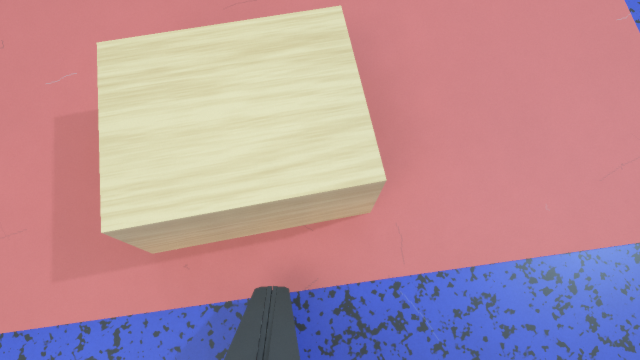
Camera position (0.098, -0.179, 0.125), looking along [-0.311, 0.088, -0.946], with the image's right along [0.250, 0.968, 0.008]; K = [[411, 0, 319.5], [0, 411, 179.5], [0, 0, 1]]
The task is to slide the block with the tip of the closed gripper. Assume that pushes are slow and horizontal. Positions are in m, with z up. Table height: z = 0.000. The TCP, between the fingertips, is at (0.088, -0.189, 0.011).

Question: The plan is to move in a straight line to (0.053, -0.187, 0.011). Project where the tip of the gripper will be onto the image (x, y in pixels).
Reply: (251, 173)

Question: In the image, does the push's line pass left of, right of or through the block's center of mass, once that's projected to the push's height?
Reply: Through it

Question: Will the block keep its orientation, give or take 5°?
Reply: Yes

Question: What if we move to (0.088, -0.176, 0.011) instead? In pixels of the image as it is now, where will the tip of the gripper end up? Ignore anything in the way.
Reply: (320, 279)
